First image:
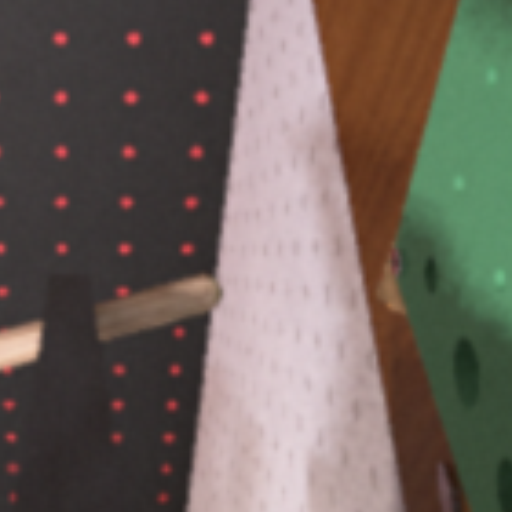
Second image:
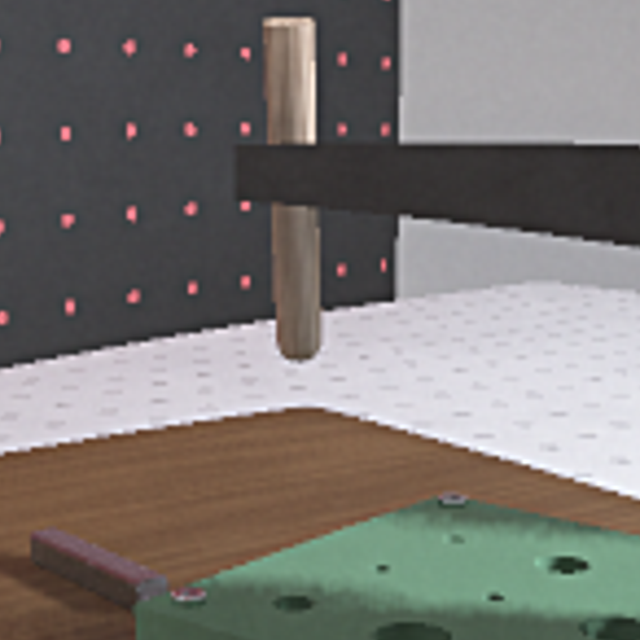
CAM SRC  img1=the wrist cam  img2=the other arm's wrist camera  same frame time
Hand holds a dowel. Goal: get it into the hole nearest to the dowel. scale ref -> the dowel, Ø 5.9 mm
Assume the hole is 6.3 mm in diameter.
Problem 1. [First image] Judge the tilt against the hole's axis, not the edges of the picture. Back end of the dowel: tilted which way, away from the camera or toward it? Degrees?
Away from the camera, 4°
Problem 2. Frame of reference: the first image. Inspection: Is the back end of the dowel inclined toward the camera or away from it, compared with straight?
The back end is inclined 4° away from the camera.
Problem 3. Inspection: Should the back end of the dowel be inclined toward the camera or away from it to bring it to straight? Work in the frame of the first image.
The back end should be inclined 4° toward the camera.
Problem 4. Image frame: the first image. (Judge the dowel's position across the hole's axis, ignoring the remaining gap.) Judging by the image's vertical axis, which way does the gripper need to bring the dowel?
Up
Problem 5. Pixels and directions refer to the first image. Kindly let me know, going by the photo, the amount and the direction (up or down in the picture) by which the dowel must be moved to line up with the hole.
Up, 2.2 mm
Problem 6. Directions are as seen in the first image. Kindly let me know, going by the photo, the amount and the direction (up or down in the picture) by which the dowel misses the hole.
Down, 2.2 mm
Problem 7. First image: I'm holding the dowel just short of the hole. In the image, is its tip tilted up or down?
Up
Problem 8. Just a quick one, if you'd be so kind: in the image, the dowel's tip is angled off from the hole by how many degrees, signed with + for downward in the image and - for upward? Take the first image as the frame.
-16°
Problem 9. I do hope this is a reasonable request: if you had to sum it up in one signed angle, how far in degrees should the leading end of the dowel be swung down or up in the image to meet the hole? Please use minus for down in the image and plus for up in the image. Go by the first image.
-16°
